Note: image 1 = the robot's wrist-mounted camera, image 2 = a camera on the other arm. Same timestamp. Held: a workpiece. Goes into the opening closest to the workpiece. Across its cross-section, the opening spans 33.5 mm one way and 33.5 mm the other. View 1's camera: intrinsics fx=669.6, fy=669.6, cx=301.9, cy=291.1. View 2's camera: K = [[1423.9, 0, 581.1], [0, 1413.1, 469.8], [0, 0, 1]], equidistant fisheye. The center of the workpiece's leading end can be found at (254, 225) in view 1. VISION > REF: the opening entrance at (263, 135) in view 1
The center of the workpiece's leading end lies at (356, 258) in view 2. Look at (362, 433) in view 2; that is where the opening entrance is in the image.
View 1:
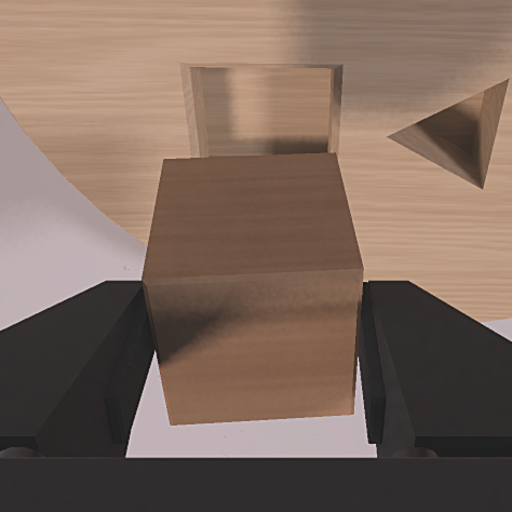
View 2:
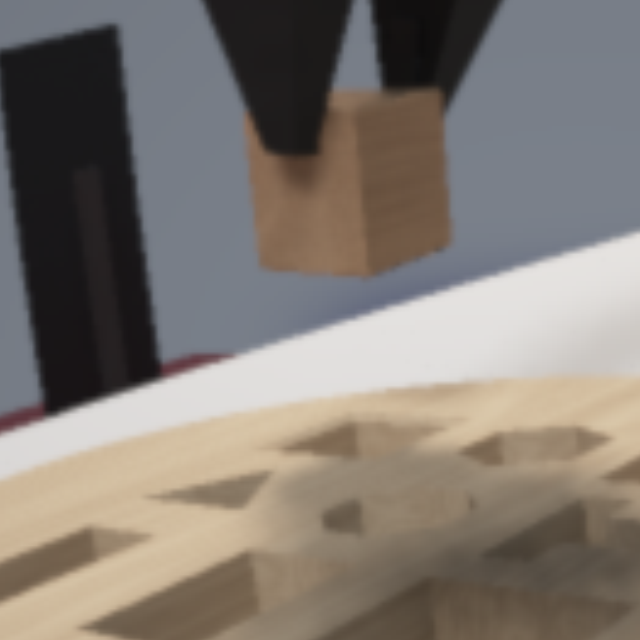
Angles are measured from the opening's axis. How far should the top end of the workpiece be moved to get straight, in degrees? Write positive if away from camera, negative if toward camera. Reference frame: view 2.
+6°

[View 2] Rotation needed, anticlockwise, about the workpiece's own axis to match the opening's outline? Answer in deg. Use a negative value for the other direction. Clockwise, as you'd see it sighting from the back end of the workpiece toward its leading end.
0

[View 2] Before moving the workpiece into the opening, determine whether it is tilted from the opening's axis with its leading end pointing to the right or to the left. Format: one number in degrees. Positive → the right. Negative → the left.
-1

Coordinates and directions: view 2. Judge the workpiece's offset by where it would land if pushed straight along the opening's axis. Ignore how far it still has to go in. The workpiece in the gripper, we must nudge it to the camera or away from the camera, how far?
Away from the camera, 3.0 mm.

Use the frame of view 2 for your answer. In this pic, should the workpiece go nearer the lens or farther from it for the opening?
Farther
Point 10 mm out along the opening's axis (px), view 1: (262, 157)
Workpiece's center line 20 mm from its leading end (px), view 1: (256, 288)
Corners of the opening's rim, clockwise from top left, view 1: (188, 70), (334, 72), (329, 192), (202, 191)
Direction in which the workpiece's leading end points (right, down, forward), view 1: [-0.07, -0.63, 0.78]
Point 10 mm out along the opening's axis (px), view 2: (357, 392)
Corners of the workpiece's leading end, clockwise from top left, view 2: (264, 269), (346, 240), (448, 247), (368, 278)
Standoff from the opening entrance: 41.7 mm
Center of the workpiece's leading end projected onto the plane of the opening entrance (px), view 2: (377, 434)
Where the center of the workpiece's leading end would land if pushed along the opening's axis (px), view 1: (263, 119)
